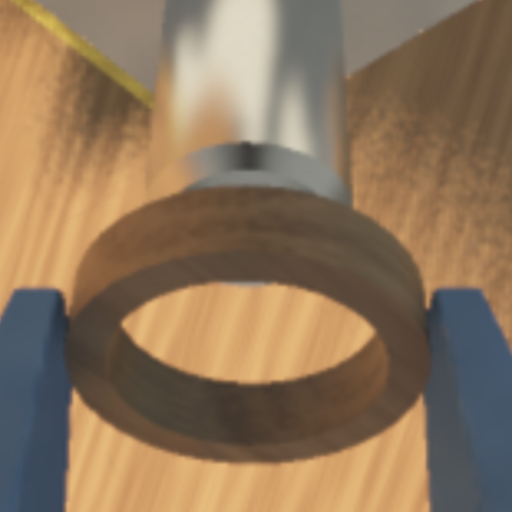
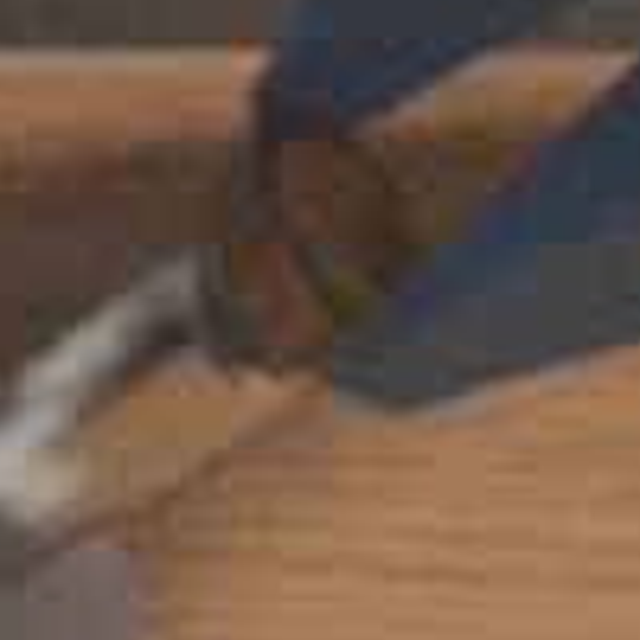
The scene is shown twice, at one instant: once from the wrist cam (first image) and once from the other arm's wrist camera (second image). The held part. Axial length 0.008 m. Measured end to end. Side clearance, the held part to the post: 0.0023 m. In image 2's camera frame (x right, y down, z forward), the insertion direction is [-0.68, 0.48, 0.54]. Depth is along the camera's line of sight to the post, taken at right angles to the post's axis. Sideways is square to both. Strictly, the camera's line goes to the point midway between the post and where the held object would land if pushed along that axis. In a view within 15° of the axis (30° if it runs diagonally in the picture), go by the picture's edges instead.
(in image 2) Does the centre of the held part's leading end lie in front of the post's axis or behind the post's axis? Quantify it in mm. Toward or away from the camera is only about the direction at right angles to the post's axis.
0.3 mm behind
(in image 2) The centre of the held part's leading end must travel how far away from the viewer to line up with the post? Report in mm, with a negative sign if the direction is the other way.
-0.3
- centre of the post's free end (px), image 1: (247, 232)
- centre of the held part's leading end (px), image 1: (249, 305)
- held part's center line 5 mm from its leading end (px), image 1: (247, 346)
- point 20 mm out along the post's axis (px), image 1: (244, 392)
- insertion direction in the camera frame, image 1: [0.02, -0.82, 0.57]
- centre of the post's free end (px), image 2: (247, 315)
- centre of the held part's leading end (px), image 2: (307, 271)
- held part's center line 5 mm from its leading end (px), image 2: (338, 249)
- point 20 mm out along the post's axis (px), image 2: (373, 224)
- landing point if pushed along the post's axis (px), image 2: (248, 314)
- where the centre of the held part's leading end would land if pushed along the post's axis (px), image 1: (250, 233)
